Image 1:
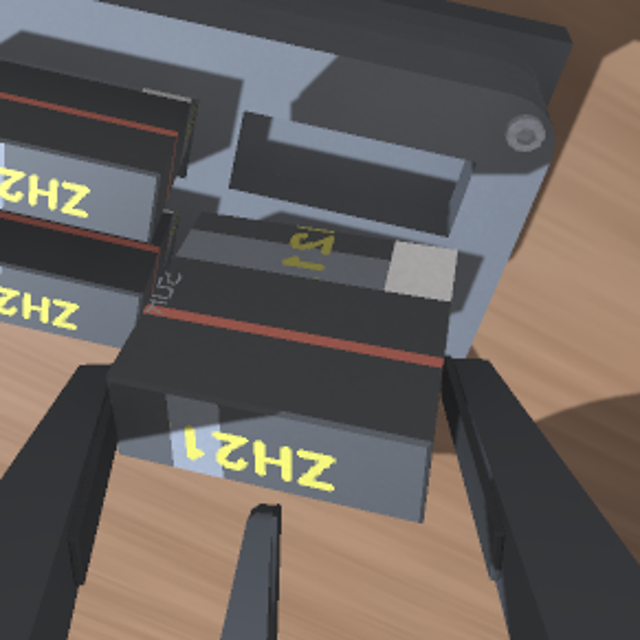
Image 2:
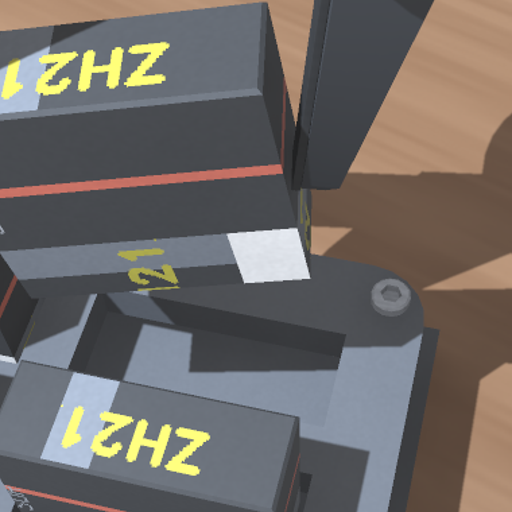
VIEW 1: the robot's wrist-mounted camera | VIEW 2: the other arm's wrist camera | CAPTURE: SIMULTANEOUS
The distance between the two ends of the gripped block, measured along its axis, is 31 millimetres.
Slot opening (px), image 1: [349, 175]
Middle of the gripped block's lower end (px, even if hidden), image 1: [325, 264]
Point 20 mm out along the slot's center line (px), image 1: [343, 256]
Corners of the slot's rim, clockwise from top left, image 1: [243, 110], [476, 162], [448, 237], [228, 188]
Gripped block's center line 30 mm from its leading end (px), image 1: [263, 446]
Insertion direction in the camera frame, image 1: [0.11, -0.49, 0.87]
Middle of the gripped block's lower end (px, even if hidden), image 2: [173, 248]
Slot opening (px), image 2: [207, 353]
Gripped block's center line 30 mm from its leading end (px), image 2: [92, 66]
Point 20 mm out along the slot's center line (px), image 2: [194, 272]
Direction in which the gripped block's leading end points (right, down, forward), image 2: [0.16, 0.50, 0.85]
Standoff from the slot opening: 0.0234 m
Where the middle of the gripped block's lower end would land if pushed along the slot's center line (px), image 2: [191, 346]
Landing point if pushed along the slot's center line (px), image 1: [334, 169]
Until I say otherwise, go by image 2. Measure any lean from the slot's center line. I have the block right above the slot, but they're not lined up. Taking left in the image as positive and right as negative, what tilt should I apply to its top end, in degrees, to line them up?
-8.7°
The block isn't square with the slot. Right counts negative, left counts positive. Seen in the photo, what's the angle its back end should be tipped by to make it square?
-8.7°
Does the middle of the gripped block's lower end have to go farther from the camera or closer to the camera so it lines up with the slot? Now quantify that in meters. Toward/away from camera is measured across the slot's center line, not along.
Closer, 0.0016 m
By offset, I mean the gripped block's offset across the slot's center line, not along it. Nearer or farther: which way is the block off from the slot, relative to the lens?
Farther
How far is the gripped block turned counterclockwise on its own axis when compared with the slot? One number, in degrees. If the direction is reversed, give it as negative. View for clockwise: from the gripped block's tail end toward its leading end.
11.8
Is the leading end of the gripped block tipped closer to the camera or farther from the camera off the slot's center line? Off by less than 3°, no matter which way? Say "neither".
neither
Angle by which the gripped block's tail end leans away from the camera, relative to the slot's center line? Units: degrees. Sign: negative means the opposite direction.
1.9
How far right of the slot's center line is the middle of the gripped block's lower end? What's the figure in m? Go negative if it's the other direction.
-0.0021
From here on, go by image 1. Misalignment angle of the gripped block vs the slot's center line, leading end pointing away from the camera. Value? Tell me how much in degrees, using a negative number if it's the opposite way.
-0.4
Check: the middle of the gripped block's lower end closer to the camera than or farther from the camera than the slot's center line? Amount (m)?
Closer, 0.0010 m
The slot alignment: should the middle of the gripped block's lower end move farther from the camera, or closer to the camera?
Farther
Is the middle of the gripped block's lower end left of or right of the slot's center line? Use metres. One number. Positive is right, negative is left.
-0.0024
